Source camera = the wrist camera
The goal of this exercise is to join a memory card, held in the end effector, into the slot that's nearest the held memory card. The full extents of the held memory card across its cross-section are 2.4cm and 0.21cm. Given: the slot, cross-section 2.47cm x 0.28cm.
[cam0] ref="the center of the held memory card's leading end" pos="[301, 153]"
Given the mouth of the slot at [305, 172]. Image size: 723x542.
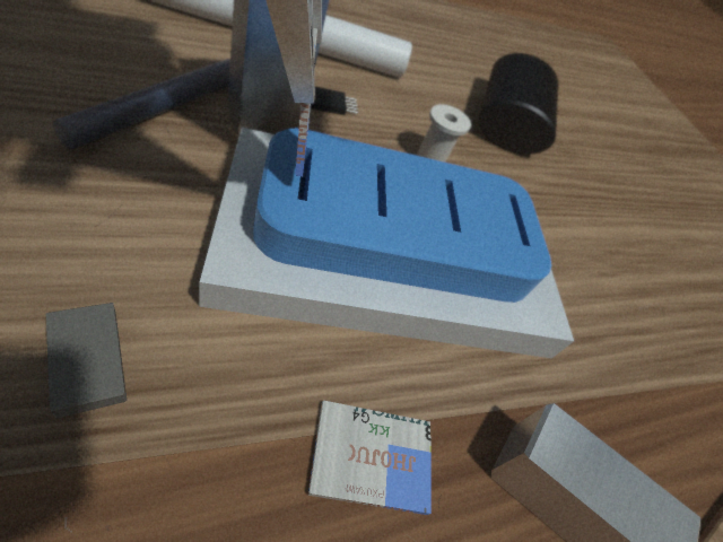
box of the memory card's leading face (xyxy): [295, 131, 307, 177]
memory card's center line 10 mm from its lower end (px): [304, 123]
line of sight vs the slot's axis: 50 degrees
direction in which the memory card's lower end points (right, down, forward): [-0.17, 0.67, 0.72]
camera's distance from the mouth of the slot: 14.8 cm
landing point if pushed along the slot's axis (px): [298, 167]
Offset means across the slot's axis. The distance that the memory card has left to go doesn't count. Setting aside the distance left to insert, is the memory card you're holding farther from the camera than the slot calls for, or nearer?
Farther
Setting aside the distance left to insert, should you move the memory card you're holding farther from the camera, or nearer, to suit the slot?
Nearer
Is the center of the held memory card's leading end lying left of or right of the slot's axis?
left
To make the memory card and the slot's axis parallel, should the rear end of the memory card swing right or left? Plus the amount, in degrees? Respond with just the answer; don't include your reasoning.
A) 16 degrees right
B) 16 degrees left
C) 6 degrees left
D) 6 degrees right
D
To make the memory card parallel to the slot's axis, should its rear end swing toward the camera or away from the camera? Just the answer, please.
toward
